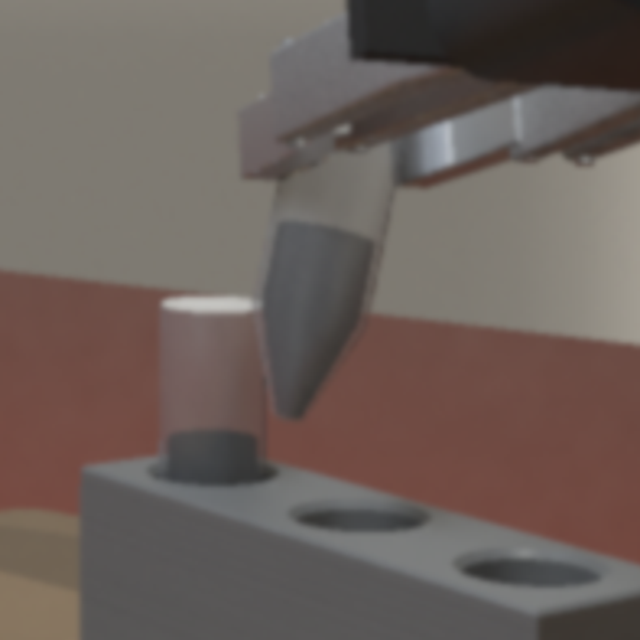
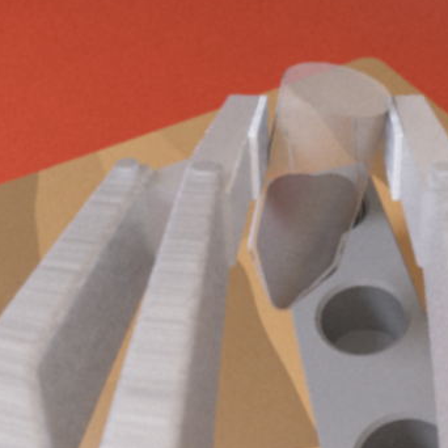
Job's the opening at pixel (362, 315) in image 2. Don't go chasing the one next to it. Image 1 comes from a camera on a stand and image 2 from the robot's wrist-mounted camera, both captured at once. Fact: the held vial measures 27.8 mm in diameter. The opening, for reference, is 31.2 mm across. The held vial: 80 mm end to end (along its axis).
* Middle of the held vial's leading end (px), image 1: (287, 419)
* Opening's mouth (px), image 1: (359, 515)
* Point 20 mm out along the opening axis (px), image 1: (360, 433)
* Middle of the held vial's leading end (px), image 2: (280, 303)
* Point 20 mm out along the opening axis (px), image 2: (360, 285)
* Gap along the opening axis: 27.3 mm
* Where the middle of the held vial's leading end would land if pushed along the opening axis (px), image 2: (290, 344)
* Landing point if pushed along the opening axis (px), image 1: (285, 535)
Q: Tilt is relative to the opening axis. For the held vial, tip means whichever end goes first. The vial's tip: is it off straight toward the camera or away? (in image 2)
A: Toward, by 7°.
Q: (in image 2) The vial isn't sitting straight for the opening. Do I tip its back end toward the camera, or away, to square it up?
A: Toward
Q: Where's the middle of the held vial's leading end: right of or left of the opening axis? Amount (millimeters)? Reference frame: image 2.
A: Left, 27.2 mm
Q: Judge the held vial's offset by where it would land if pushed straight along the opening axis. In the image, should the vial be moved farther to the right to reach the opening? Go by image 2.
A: Yes
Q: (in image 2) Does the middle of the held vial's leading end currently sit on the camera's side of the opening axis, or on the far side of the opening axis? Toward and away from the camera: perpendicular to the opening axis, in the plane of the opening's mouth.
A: Camera's side
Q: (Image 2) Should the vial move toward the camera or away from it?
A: away
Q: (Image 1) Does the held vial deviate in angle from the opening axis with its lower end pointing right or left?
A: Left
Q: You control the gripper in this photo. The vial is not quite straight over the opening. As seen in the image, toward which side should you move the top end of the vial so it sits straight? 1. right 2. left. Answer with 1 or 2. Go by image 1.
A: 2
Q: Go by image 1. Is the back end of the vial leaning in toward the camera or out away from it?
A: away
